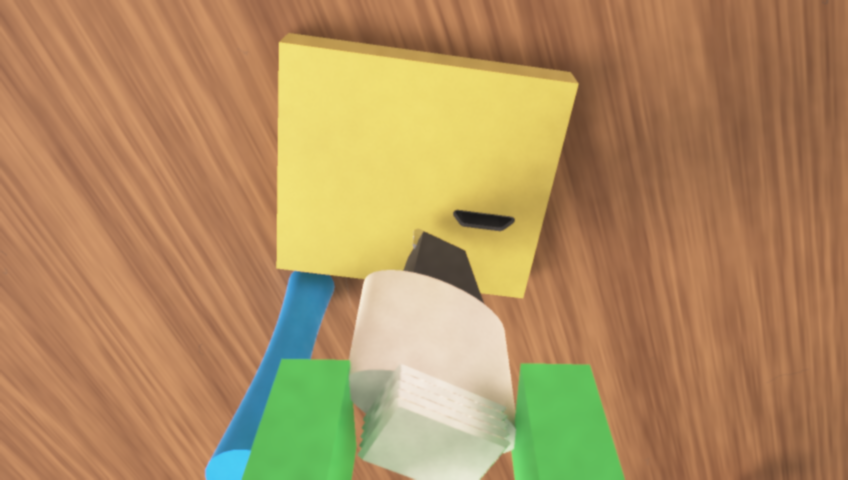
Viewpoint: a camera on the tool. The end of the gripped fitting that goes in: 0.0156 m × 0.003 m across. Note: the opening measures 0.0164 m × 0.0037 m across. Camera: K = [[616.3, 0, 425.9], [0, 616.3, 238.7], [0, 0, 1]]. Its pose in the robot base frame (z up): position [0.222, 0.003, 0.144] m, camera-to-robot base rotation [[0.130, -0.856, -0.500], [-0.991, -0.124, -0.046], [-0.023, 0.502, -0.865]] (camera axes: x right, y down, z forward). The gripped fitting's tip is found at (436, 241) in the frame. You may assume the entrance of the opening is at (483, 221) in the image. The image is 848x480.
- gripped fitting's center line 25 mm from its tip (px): (435, 292)
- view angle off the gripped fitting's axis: 30.3 degrees
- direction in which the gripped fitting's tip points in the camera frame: [0.02, -0.50, 0.86]
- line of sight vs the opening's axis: 28.7 degrees
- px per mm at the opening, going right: 3.5
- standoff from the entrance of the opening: 5.0 mm
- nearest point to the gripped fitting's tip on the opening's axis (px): (484, 229)
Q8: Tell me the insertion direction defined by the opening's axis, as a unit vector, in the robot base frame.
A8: [0.00, 0.00, -1.00]
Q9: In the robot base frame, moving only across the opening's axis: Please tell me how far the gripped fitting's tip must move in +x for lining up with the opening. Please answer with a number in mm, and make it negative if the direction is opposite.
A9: 5.5
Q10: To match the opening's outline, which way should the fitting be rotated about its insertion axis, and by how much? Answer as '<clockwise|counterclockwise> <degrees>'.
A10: counterclockwise 20.0
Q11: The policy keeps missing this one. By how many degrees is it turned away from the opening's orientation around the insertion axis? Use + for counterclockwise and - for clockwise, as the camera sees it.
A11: -20.0°
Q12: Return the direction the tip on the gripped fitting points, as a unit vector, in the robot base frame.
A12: [0.00, 0.00, -1.00]
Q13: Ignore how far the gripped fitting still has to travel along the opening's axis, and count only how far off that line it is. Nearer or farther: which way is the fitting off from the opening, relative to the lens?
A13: Farther
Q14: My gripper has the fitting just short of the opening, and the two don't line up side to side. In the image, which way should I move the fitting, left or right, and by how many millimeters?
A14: Right, 13.4 mm
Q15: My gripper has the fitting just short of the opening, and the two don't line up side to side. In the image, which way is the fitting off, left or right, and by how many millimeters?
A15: Left, 13.4 mm
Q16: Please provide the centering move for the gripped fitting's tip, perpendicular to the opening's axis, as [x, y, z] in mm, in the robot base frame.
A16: [5.5, -12.6, 0.0]
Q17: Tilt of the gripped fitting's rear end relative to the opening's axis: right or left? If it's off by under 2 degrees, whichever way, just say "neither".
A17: neither
